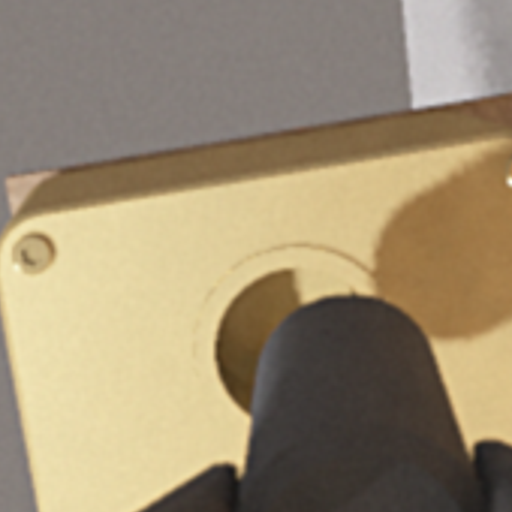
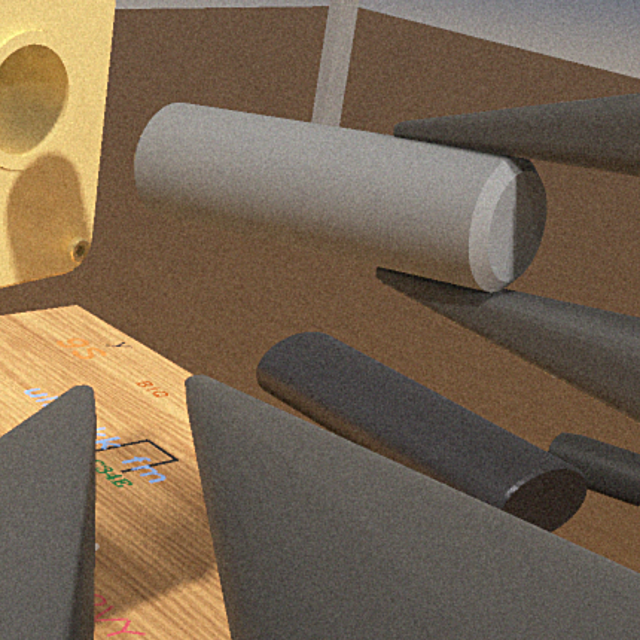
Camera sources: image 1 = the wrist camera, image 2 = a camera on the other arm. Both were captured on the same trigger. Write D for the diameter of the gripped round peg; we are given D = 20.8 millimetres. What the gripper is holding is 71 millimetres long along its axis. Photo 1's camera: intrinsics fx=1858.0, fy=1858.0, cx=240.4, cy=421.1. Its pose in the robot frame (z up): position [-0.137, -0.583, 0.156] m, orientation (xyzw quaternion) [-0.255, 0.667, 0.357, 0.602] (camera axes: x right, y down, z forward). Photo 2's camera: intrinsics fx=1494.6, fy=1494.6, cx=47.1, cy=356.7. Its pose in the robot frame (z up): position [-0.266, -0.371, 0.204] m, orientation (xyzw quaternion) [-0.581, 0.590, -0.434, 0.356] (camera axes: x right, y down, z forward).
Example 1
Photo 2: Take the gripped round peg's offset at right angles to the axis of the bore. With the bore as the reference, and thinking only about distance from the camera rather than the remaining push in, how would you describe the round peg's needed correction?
Closer to the camera
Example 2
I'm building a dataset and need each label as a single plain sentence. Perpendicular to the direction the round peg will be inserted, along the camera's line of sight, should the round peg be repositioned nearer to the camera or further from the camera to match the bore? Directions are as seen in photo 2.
It should be repositioned nearer to the camera.
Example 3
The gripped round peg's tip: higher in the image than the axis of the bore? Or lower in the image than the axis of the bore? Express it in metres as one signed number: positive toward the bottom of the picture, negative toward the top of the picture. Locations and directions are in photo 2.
+0.0025
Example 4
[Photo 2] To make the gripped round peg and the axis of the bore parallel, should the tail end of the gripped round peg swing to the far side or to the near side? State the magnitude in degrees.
1 degree to the far side
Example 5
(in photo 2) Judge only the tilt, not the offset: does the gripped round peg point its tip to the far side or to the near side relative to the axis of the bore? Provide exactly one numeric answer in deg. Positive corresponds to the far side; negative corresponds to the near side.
+1
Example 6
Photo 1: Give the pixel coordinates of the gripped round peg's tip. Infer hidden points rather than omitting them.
(347, 379)
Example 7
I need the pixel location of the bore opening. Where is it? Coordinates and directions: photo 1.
(296, 349)
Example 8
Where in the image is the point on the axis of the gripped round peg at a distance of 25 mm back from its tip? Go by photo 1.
(352, 428)
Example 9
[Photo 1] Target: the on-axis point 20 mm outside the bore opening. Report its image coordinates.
(310, 377)
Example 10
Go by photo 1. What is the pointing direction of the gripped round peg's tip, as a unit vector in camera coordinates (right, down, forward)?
[0.04, -0.22, 0.98]
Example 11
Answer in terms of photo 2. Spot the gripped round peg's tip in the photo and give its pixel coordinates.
(165, 158)
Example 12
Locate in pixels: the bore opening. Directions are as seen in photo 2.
(28, 101)
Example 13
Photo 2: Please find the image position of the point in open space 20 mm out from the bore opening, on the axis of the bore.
(100, 123)
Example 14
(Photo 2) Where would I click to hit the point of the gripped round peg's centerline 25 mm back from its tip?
(274, 179)
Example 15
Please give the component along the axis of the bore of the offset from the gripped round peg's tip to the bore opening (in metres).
0.0351
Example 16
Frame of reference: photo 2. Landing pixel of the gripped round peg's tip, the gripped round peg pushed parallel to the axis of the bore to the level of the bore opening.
(34, 116)
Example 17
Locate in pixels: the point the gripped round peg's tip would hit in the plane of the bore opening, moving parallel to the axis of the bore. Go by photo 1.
(318, 330)
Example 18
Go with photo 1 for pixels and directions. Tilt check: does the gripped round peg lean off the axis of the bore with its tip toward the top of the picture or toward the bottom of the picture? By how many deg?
1 degree up
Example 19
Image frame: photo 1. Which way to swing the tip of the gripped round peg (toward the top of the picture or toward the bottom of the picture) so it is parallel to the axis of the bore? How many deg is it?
1 degree down
